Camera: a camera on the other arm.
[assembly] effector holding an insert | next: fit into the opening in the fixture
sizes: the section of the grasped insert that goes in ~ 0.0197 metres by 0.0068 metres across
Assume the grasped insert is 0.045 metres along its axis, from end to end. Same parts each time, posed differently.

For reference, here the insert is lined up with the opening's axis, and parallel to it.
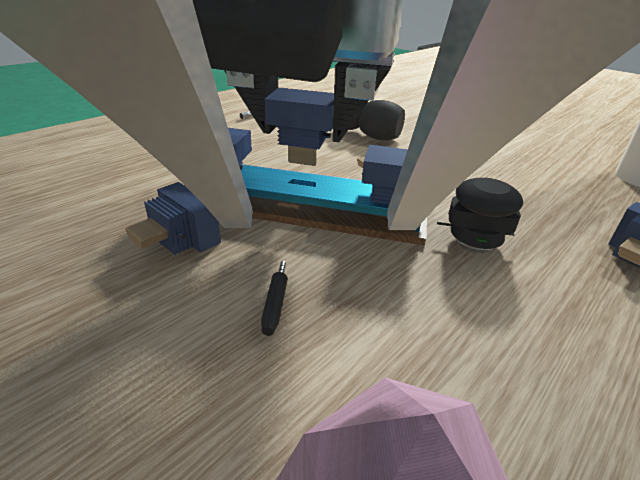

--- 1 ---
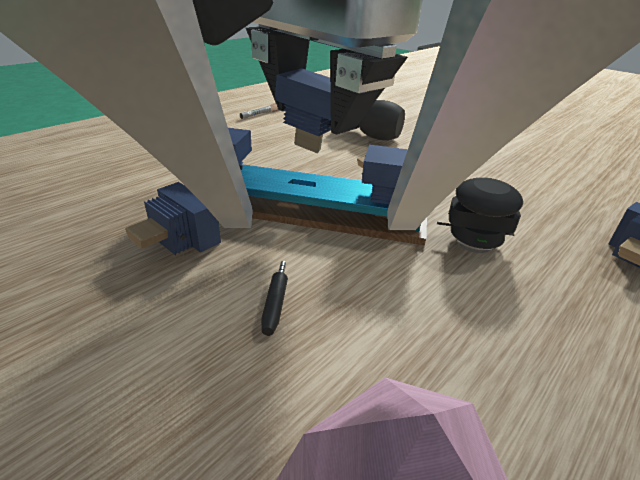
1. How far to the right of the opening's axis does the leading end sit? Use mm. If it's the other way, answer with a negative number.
3.2

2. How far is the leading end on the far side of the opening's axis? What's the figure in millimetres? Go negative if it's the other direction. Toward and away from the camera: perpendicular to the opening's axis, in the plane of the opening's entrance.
3.9

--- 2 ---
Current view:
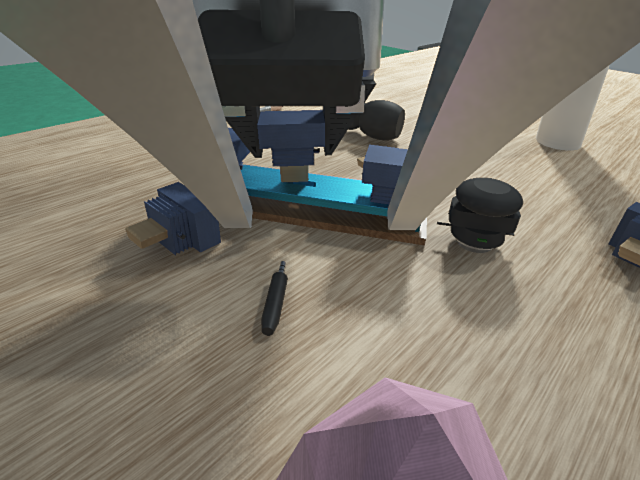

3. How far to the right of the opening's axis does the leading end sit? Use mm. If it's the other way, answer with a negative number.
-5.7

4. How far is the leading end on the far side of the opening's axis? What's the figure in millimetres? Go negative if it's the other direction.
1.5

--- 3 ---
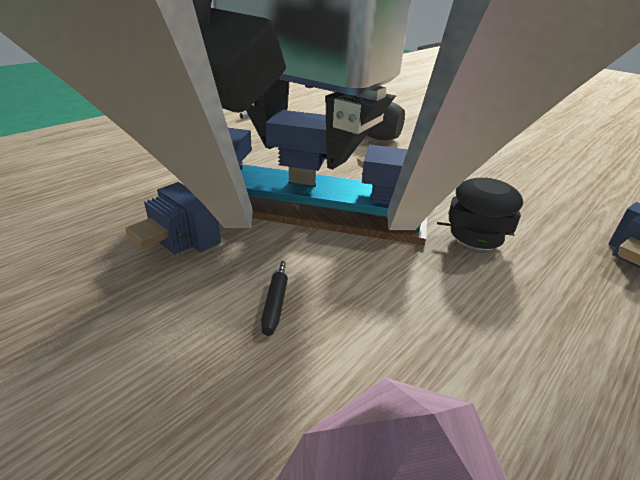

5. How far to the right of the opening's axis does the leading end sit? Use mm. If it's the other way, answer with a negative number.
0.0

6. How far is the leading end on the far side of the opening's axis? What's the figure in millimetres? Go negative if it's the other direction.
0.0

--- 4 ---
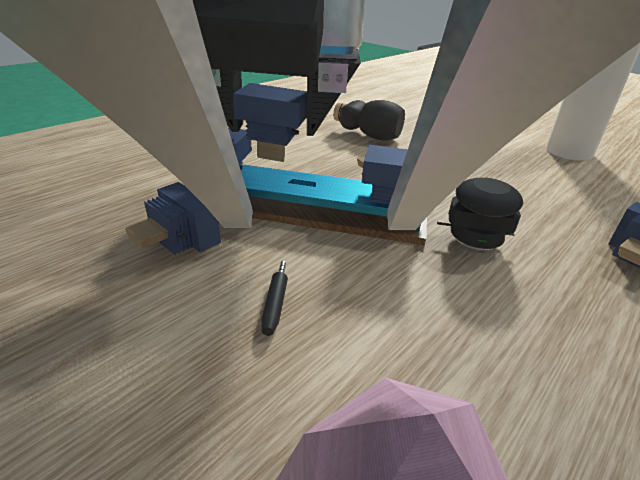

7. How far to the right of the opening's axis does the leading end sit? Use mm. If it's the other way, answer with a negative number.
-21.4

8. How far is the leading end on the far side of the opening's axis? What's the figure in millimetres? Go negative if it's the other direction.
6.6

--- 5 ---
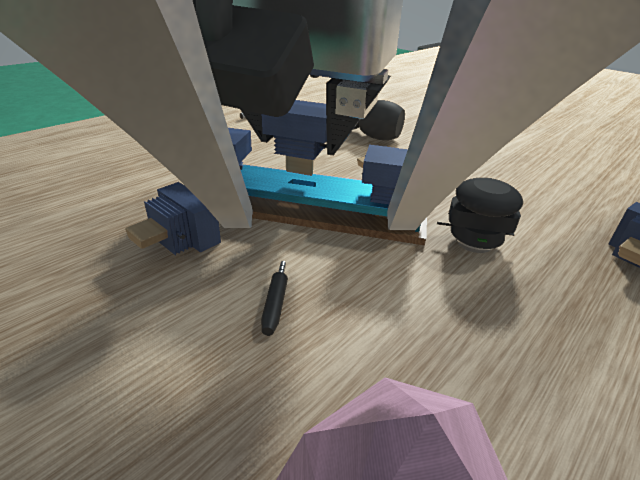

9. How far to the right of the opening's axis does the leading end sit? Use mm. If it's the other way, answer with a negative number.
-1.7

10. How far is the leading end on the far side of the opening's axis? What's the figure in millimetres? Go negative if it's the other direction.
-0.6

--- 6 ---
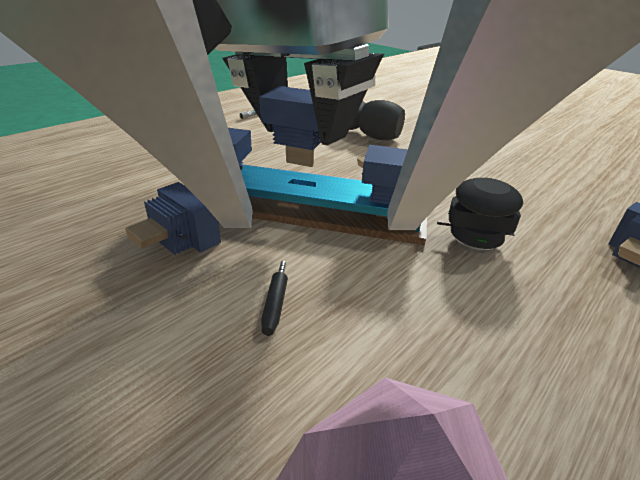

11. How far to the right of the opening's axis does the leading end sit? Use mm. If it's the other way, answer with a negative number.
-1.4

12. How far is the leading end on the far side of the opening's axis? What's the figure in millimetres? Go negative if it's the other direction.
-5.3

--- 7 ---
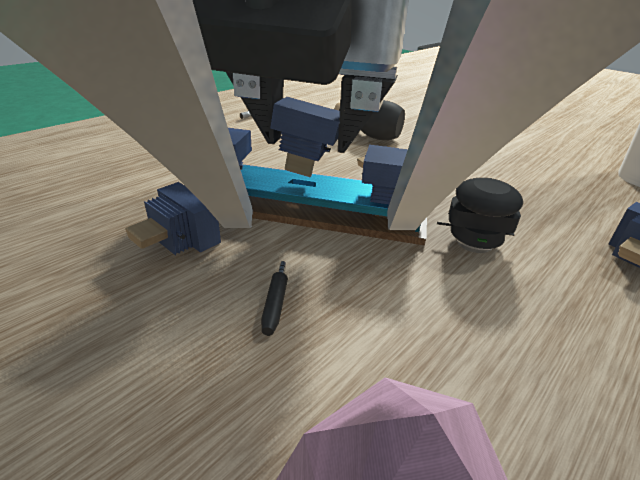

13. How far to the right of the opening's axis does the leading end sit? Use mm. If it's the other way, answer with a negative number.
-3.0

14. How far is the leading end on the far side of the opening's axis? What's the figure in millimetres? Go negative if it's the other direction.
0.7
